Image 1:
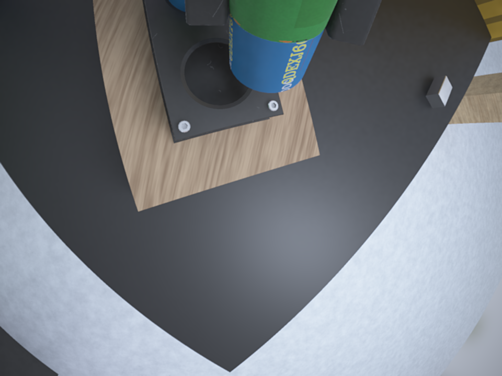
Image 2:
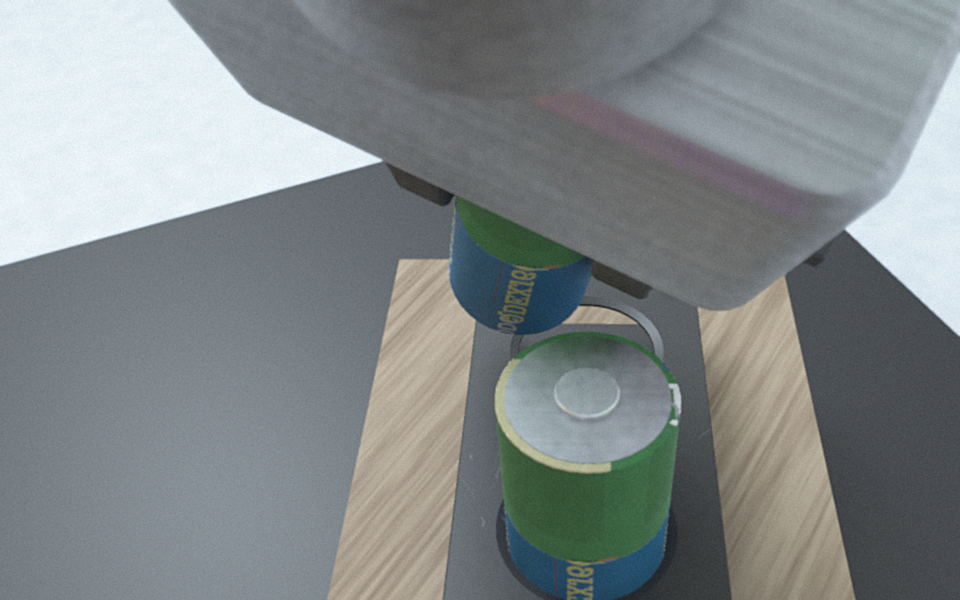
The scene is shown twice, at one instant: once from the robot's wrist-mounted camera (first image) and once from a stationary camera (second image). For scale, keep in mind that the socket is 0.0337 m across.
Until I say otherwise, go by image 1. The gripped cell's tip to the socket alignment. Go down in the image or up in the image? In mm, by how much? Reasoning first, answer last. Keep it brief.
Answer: Leading end at (267, 61), socket at (219, 72)
Gap along the axis ≈ 21.4 mm
Pushed straight in, it lands at (251, 74)
Its miss has a component of 0.0 px down in the image
Scale that way ≈ 1.87 px/mm
Offset = 0.0 / 1.87 = 0.0 mm
So: 0.0 mm
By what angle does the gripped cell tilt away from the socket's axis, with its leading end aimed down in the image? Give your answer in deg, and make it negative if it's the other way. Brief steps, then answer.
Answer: Leading end at (267, 61)
30 mm back along its center line: (278, 12)
If it were straight, that would be at (302, 34)
The difference has a component of 20.1 px up in the image
At about 2.46 px/mm, that's 20.1 / 2.46 = 8.2 mm
Its top leans asin(8.2 / 30) = 16° that way, so its leading end points down in the image
So: 16
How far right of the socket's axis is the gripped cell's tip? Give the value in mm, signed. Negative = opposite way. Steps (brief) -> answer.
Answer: Leading end at (267, 61), socket at (219, 72)
Gap along the axis ≈ 21.4 mm
Pushed straight in, it lands at (251, 74)
Its miss has a component of 32.7 px right
Scale that way ≈ 1.96 px/mm
Offset = 32.7 / 1.96 = 16.7 mm
So: 16.7
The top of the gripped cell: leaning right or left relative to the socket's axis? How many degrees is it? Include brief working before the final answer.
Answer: Leading end at (267, 61)
30 mm back along its center line: (278, 12)
If it were straight, that would be at (302, 34)
The difference has a component of 20.6 px left
At about 2.73 px/mm, that's 20.6 / 2.73 = 7.5 mm
Its top leans asin(7.5 / 30) = 14° that way, so its leading end points right
So: 14° left
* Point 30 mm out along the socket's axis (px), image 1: (235, 49)
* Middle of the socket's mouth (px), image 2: (585, 348)
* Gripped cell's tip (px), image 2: (517, 272)
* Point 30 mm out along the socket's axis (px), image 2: (586, 257)
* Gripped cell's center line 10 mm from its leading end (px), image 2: (522, 251)
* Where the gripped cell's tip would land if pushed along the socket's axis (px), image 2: (521, 335)
